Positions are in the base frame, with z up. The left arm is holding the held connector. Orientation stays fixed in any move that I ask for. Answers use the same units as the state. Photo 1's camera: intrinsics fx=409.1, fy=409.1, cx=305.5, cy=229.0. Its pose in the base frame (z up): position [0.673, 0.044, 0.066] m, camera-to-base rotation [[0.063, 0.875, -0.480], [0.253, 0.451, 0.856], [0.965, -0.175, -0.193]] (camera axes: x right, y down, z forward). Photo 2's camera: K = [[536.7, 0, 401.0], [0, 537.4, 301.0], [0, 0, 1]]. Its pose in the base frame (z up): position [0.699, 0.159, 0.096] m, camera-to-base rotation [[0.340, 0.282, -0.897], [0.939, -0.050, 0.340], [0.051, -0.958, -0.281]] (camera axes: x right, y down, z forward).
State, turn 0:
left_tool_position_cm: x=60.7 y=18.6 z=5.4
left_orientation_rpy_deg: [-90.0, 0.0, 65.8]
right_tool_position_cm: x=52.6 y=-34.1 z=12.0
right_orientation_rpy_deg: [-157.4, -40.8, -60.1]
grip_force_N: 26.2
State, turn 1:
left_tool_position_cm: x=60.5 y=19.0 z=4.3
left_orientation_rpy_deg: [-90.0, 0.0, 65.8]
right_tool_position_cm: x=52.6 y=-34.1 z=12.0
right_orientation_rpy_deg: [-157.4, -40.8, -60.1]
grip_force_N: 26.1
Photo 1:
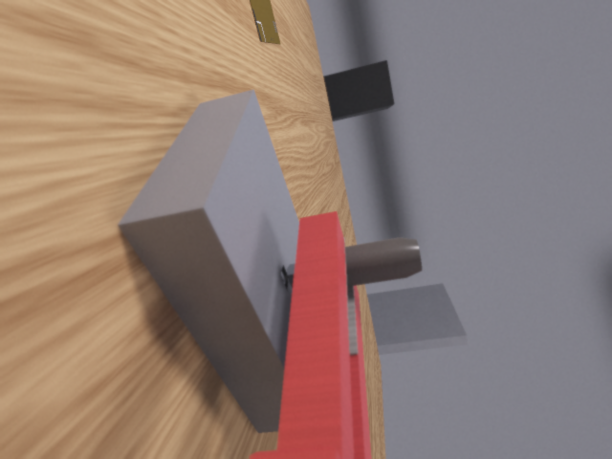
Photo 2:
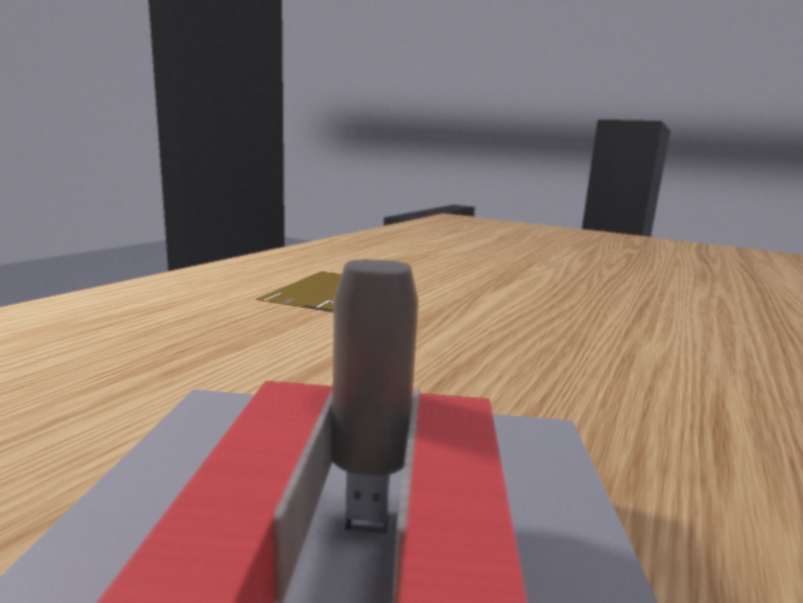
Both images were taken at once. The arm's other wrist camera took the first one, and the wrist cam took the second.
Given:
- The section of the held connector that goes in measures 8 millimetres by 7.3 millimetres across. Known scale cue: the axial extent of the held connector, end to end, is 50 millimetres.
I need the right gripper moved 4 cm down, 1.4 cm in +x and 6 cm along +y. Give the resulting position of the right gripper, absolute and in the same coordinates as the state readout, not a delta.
x=54.0 y=-28.1 z=8.0

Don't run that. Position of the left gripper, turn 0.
x=60.7 y=18.6 z=5.4

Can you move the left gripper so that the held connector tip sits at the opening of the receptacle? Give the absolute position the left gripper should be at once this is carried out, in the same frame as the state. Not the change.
x=60.5 y=19.0 z=4.1
